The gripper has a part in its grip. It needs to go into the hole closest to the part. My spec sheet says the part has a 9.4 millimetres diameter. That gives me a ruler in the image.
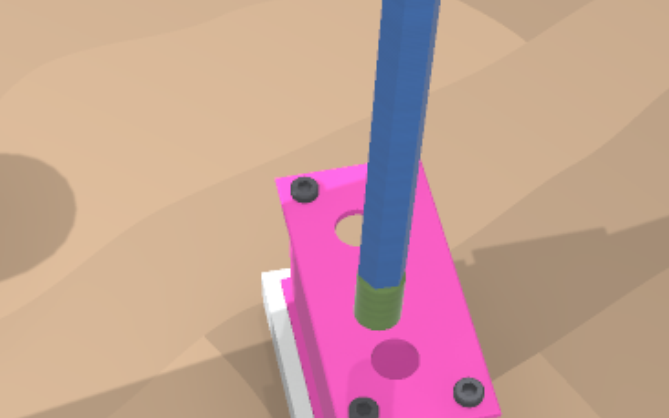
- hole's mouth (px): (395, 359)
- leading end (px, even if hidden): (377, 315)
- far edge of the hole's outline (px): (396, 338)
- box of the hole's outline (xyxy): [370, 338, 419, 379]
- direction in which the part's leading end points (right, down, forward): [-0.06, 0.55, 0.83]
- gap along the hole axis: 12.8 mm
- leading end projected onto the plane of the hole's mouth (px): (375, 351)
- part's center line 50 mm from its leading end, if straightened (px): (385, 144)
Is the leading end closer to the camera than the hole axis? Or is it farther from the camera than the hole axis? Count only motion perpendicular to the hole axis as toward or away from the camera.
farther
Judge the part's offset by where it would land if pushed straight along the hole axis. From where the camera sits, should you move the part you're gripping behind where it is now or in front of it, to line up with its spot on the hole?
In front
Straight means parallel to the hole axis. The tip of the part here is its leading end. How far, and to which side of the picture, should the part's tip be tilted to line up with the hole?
2° to the right
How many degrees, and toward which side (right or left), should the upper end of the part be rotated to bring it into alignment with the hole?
2° to the left
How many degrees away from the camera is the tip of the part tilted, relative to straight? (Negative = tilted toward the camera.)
-5°
